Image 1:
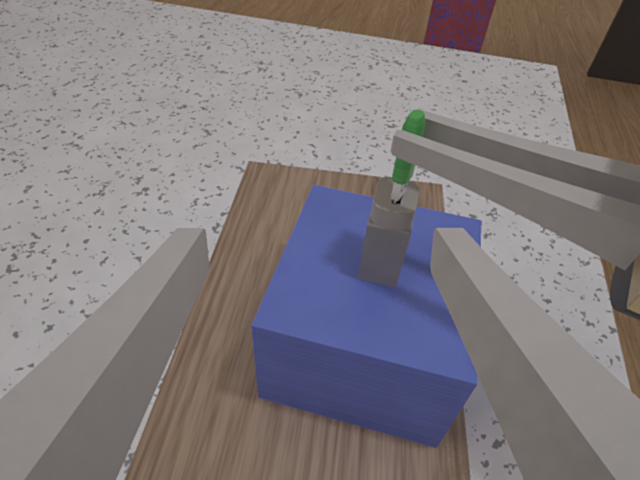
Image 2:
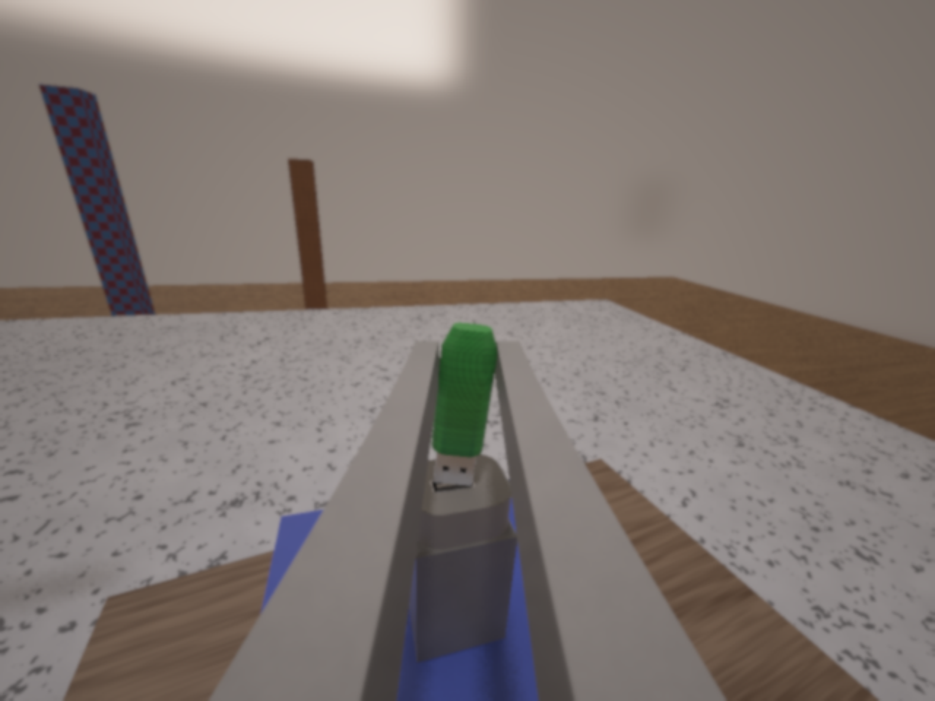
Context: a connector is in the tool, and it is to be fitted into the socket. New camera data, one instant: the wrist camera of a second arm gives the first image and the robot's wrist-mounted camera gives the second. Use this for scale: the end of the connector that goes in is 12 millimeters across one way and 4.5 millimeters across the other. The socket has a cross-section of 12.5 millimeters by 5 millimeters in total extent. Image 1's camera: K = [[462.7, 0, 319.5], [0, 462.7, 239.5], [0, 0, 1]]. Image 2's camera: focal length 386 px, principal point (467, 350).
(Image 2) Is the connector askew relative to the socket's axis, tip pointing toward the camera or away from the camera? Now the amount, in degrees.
Toward, 1°

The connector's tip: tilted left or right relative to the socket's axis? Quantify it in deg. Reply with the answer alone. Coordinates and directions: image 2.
Left, 4°

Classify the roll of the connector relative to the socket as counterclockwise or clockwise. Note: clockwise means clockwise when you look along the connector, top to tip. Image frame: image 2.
Clockwise

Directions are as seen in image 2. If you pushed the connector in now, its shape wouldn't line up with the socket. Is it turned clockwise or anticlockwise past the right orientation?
It's turned clockwise past it.

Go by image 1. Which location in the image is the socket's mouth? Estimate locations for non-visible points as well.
(397, 197)

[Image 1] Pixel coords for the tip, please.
(398, 195)

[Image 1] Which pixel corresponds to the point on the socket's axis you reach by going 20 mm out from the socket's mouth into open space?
(403, 169)

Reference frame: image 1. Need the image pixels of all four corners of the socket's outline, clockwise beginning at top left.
(394, 189), (403, 191), (400, 204), (391, 203)

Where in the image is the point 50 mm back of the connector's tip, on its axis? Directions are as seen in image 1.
(416, 114)

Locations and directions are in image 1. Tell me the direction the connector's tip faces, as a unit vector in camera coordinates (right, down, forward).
[-0.07, 0.75, 0.66]

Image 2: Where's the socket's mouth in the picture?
(452, 483)

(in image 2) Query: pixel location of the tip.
(452, 479)

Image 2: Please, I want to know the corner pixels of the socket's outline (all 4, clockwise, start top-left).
(431, 481), (469, 475), (473, 485), (434, 492)

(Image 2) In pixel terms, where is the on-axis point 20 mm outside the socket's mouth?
(454, 429)

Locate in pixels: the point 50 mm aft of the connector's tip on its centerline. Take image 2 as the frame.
(472, 328)

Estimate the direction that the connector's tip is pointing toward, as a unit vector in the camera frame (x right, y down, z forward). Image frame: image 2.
[-0.12, 0.93, 0.35]

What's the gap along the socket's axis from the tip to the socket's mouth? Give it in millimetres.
1 mm

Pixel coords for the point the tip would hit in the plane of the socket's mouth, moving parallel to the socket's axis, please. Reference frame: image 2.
(452, 483)

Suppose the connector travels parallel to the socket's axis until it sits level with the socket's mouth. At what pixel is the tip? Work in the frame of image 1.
(397, 197)

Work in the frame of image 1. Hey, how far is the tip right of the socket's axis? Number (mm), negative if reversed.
0
